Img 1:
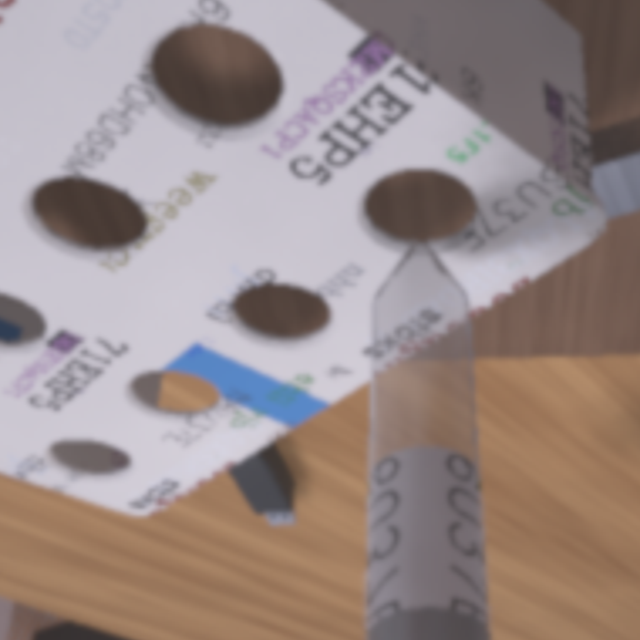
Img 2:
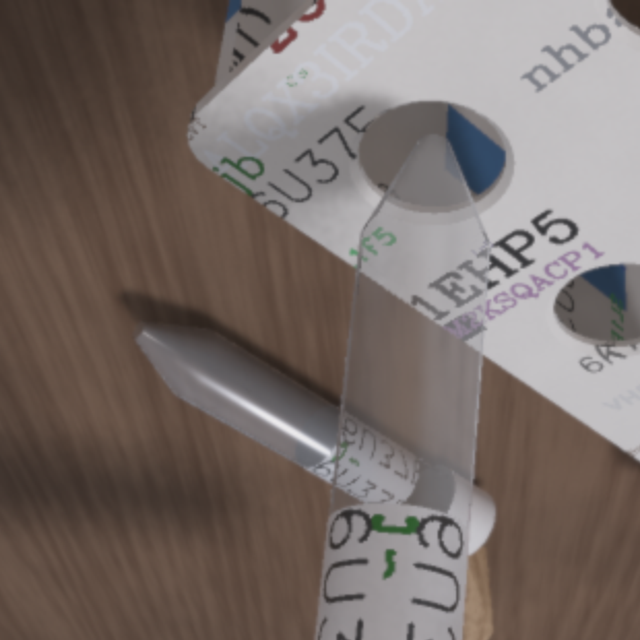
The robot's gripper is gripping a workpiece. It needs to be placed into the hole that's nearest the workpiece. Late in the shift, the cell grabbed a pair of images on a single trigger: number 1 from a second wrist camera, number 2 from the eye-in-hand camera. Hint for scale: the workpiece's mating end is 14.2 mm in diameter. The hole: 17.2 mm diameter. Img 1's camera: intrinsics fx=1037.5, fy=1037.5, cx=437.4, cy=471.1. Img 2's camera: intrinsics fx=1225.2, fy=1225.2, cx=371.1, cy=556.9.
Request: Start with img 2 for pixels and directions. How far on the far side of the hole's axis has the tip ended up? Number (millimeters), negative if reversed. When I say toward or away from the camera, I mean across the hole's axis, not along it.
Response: -5.6
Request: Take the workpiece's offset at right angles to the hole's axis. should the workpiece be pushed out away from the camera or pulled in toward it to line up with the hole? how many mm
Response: pushed out away from the camera, 5.6 mm
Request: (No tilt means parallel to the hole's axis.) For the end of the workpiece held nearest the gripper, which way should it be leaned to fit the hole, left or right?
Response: right
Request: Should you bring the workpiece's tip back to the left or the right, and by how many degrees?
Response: The left, 2°
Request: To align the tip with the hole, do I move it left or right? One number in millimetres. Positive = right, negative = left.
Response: -0.2
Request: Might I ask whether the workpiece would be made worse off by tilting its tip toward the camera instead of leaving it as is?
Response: Yes
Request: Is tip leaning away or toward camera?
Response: toward
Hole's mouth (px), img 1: (420, 214)
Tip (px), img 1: (419, 251)
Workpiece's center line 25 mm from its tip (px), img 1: (422, 368)
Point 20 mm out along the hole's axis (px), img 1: (418, 323)
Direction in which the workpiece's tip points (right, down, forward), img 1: [-0.02, -0.78, 0.62]
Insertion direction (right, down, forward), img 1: [0.00, -0.88, 0.47]
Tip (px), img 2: (433, 144)
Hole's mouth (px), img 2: (431, 166)
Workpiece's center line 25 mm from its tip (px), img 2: (415, 347)
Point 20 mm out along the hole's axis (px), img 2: (423, 301)
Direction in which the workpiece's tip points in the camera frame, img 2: [0.09, -0.95, 0.29]
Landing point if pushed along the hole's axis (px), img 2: (434, 129)
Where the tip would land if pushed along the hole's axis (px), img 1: (420, 239)
